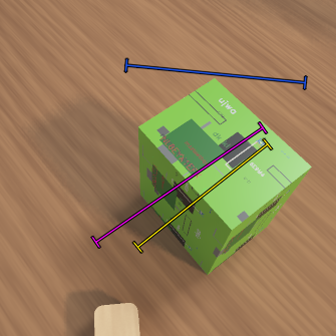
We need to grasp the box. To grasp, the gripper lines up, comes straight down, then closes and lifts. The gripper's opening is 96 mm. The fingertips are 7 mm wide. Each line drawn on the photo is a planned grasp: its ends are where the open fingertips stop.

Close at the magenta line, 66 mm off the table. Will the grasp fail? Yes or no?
No
